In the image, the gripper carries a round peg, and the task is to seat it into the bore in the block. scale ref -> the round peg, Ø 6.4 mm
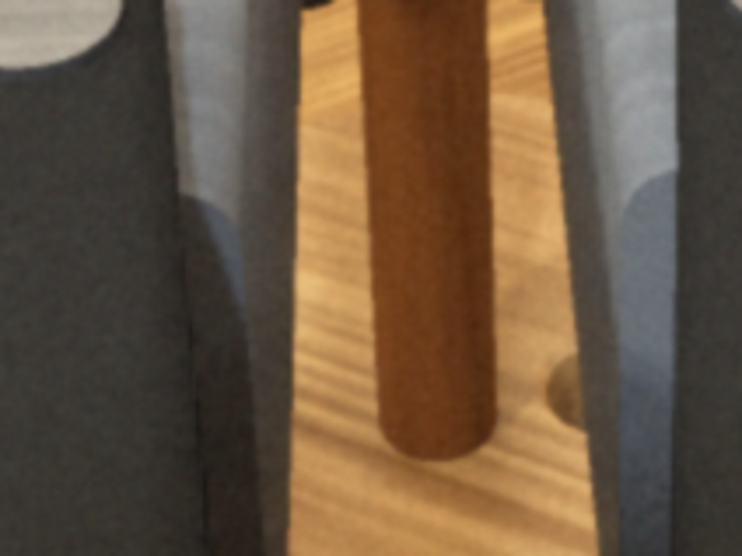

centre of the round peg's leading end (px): (438, 416)
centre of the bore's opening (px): (606, 383)
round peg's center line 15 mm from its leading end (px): (429, 199)
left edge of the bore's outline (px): (545, 386)
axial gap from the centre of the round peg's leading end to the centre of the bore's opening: 0.2 mm
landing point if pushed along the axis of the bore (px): (438, 419)

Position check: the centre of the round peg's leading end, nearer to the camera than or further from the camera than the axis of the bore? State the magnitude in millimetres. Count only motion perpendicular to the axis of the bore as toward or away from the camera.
2.0 mm nearer

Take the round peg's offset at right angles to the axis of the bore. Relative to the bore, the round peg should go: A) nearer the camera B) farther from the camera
B
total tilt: 1°
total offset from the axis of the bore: 9.3 mm
